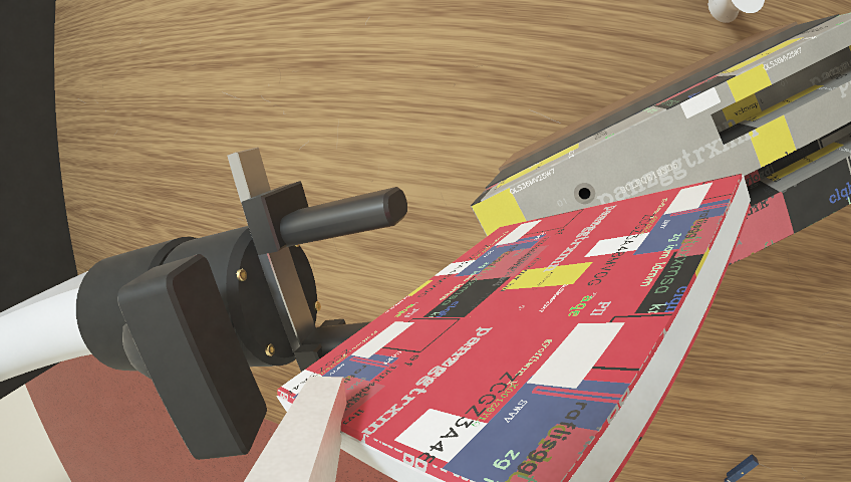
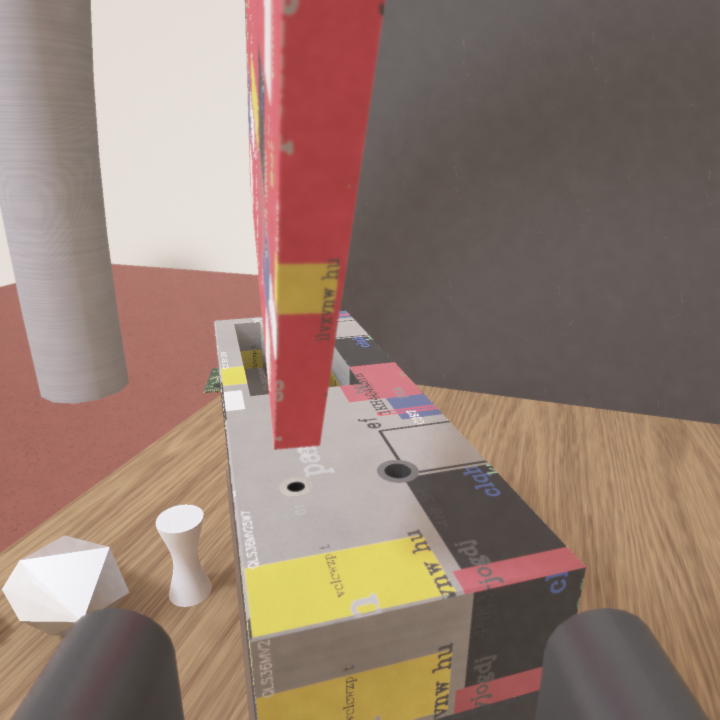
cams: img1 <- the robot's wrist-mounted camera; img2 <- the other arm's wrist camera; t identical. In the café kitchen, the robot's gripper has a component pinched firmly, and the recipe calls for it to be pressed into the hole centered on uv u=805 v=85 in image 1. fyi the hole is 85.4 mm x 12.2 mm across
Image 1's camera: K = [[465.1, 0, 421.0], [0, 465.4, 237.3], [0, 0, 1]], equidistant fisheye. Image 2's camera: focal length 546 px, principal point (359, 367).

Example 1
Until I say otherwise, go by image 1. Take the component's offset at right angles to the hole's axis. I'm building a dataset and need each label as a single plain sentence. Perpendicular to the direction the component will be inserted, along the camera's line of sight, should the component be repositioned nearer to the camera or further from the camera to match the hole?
It should be repositioned further from the camera.
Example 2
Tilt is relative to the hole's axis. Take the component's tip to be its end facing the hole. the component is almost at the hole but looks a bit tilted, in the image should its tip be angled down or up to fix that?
its tip should be angled down.
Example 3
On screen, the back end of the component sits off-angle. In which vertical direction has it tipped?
Down
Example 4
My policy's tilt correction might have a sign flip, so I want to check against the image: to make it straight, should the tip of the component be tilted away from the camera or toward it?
The tip should be tilted toward the camera.
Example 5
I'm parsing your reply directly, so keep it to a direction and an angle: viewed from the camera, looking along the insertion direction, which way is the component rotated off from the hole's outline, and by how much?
clockwise 4°
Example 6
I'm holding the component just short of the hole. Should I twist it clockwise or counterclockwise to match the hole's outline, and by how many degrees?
Counterclockwise, 4 degrees.
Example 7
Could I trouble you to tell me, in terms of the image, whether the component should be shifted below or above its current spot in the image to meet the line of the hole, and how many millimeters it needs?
Above, 61 mm
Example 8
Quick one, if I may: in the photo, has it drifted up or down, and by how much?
Down, 61 mm
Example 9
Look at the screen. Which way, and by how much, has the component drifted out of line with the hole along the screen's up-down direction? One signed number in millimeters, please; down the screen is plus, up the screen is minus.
+61 mm
